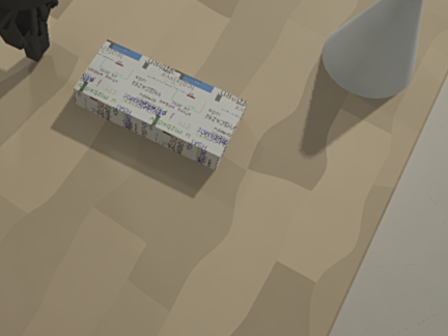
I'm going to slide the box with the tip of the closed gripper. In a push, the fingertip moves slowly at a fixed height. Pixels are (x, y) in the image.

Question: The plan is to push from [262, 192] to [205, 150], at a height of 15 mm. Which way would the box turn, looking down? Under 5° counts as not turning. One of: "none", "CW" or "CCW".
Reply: none
